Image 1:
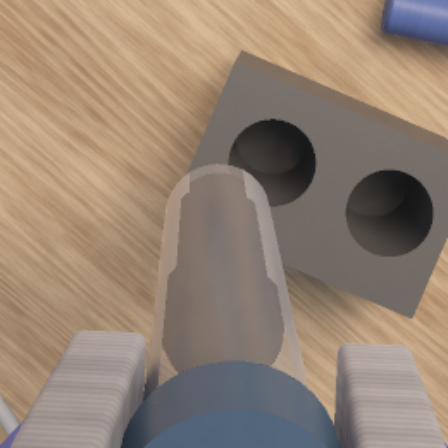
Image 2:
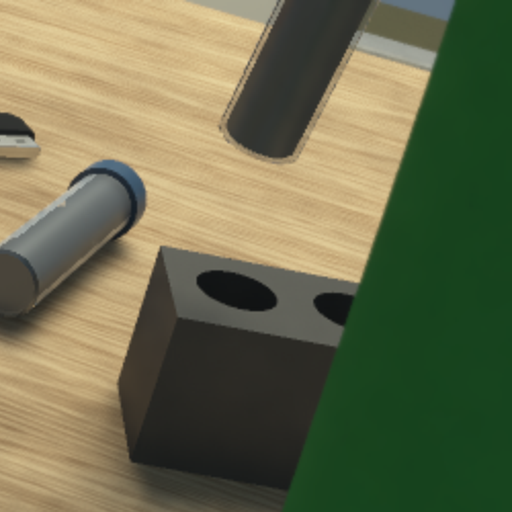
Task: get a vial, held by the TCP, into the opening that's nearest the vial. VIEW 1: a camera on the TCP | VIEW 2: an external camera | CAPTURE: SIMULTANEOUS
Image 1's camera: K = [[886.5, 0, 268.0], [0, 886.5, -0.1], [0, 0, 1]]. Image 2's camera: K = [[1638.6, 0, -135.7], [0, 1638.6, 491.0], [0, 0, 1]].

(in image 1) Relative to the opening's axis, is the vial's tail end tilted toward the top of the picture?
no

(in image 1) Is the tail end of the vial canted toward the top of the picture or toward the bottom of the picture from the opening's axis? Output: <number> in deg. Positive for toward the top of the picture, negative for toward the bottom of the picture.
-6.2

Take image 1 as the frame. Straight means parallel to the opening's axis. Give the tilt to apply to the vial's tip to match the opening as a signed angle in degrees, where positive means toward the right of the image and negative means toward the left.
+4.7°

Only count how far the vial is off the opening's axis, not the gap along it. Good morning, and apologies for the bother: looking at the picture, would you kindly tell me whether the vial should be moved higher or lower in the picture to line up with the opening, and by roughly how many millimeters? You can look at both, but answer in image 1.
Higher, by 2.2 mm

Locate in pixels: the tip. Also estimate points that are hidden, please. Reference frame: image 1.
(217, 213)

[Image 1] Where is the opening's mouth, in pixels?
(272, 162)

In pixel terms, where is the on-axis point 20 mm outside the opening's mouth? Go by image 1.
(271, 178)

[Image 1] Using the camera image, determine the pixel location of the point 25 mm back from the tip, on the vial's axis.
(220, 260)

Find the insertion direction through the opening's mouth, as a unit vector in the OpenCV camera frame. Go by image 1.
[0.01, -0.01, 1.00]

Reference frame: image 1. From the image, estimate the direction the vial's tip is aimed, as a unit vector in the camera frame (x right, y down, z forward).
[-0.07, -0.12, 0.99]

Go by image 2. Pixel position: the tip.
(256, 143)

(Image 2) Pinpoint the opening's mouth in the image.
(236, 290)

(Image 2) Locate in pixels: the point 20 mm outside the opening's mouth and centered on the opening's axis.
(259, 225)

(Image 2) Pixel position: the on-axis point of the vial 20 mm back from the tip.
(291, 74)

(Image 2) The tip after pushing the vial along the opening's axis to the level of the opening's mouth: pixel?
(206, 294)

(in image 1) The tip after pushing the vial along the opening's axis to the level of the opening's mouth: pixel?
(228, 171)

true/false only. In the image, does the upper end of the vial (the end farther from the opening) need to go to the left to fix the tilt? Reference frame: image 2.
true

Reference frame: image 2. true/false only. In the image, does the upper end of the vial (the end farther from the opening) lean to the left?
false
